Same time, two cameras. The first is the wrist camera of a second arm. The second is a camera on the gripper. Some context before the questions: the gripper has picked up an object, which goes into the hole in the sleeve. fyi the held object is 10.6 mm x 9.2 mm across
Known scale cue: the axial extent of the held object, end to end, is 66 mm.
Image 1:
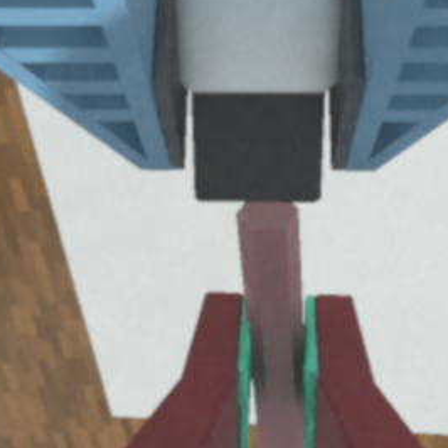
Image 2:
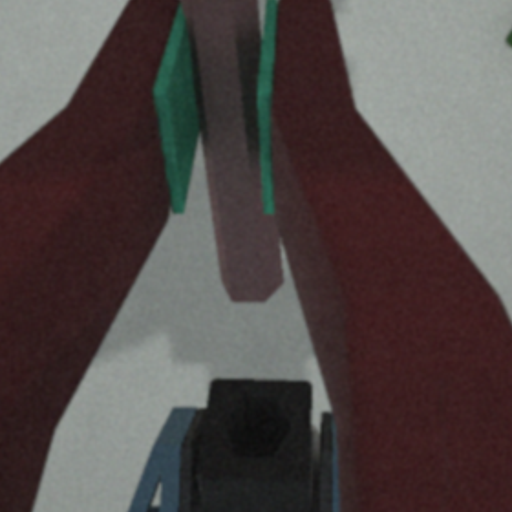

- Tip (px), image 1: (267, 208)
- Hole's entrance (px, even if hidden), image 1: (257, 177)
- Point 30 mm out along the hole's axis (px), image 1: (257, 346)
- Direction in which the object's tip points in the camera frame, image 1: [-0.07, -0.81, -0.58]
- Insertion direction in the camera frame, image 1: [0.00, -0.90, -0.44]
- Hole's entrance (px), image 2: (257, 425)
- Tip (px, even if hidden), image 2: (252, 283)
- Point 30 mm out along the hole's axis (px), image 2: (248, 310)
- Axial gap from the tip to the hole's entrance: 13.9 mm
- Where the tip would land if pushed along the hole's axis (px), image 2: (256, 333)
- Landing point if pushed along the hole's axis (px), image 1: (267, 132)
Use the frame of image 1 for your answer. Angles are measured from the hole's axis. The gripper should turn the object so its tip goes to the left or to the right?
So the tip goes to the right.
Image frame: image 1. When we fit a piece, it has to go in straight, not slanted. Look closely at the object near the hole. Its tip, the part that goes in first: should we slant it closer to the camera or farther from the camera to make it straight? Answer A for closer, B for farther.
B
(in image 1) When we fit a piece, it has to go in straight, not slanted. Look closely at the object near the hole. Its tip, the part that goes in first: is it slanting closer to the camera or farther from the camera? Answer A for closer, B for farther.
A
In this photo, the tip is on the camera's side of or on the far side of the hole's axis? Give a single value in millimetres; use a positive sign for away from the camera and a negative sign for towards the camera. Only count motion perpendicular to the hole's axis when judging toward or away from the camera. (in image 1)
16.1
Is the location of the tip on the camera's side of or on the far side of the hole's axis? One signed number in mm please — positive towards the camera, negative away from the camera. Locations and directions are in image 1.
-16.1
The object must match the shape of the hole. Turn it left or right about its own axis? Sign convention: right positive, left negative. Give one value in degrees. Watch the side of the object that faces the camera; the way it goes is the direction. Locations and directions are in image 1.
-4
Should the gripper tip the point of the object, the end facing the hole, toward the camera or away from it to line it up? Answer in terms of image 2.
Away from it
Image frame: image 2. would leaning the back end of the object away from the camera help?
no
